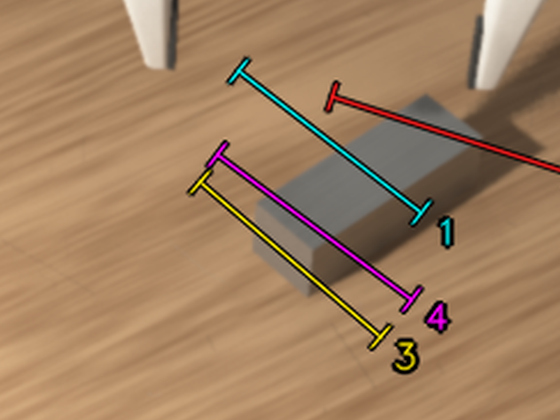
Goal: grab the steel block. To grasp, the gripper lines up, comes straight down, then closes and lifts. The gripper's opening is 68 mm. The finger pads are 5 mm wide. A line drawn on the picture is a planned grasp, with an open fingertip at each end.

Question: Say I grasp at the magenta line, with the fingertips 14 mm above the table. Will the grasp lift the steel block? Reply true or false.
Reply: true
